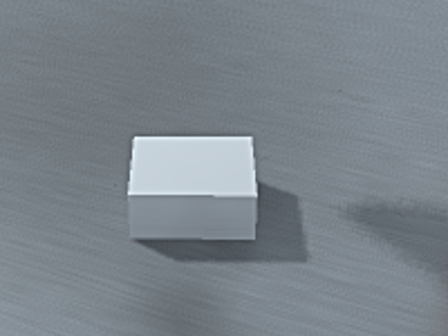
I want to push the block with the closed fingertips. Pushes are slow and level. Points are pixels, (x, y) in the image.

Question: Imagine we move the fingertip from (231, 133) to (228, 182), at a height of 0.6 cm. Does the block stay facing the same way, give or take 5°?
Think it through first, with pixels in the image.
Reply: In the image, it goes mostly down.
The center of mass is at (192, 186). Projected to the push's height, it's at (192, 196).
The push's line passes right of the center of mass.
Pushing down, right of the center of mass, turns it clockwise.
Answer: No.
